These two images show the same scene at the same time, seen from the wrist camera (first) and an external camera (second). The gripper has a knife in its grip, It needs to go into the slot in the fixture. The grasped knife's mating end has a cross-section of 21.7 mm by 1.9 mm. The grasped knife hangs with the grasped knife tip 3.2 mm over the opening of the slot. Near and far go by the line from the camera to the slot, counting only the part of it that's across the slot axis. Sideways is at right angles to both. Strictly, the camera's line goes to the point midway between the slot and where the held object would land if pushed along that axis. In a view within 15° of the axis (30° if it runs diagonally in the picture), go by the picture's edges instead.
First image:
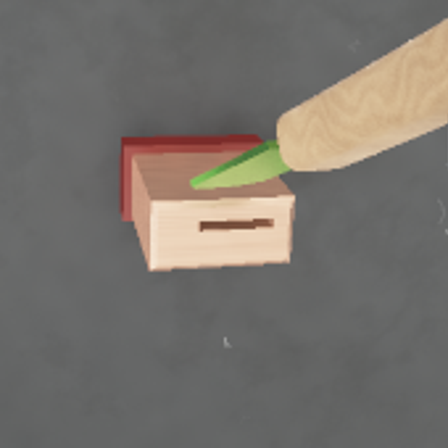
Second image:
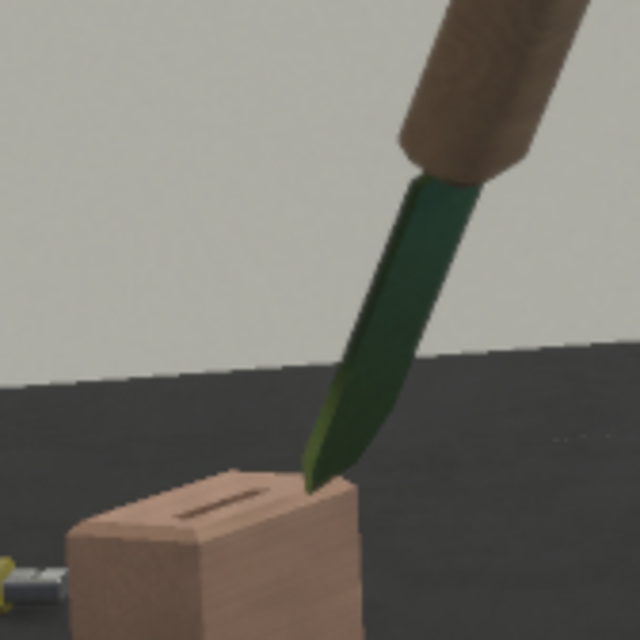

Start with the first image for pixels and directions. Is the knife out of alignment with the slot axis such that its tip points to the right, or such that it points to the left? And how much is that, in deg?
25° left

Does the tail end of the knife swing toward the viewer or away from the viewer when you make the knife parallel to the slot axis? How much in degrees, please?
21° away

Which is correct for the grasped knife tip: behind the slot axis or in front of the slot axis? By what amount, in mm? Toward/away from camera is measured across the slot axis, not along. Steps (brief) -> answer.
The first image: tip at [216, 185], slot at [236, 224]
The second image: tip at [330, 477], slot at [220, 504]
Let g be the gap along the axis, d the offset away from the first image's camera, and s the offset to the right in the first image
s ≈ 1.1 mm
In the first image it looks -12.4 mm out along the axis: 0.46 g + 0.89 d = -12.4
In the second image it looks 2.9 mm out along the axis: 0.98 g - 0.18 s = 2.9
Solving: g = 3.2 mm, d = -15.6 mm
So: 15.6 mm in front

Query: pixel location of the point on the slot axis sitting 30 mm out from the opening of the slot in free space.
[264, 269]

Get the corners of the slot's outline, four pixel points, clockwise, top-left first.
[198, 221], [274, 218], [273, 227], [198, 231]

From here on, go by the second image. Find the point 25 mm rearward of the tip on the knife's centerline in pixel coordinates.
[386, 336]

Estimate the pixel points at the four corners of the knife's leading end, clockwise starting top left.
[304, 492], [351, 459], [356, 463], [310, 495]

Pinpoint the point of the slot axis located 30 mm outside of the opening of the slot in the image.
[210, 295]

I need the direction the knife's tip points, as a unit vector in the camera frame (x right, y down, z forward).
[-0.20, 0.75, 0.63]

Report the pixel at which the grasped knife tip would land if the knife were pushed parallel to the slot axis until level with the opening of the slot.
[331, 499]

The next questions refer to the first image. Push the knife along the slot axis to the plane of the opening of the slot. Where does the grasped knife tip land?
[214, 182]

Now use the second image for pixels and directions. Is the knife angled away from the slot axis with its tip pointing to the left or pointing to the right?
left
